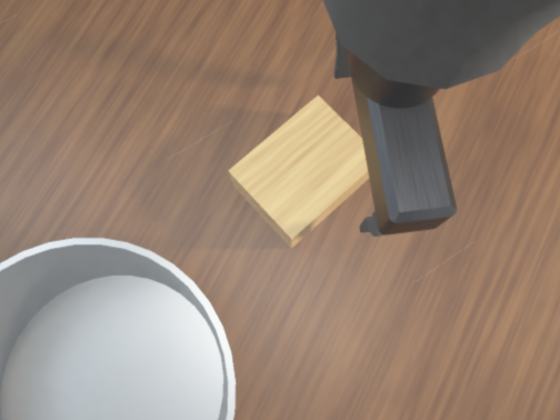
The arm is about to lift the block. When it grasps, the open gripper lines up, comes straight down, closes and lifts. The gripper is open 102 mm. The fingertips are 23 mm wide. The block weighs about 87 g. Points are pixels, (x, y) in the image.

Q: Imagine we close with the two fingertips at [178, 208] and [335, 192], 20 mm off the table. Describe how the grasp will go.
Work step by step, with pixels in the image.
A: Way in: a finger hits the block at [343, 169].
Answer: A finger hits the block on the way in.
